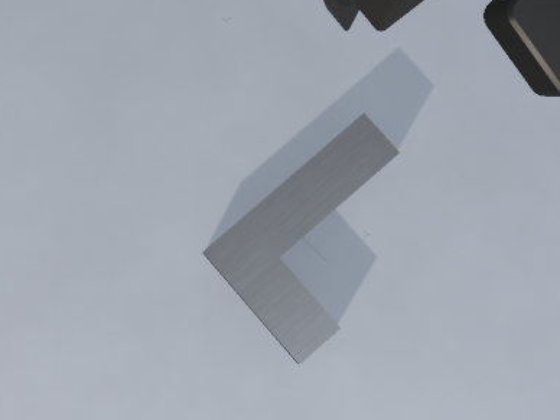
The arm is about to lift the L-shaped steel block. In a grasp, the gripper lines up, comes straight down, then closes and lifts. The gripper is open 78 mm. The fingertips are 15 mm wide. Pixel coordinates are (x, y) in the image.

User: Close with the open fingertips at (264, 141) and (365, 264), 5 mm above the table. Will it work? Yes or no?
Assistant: Yes
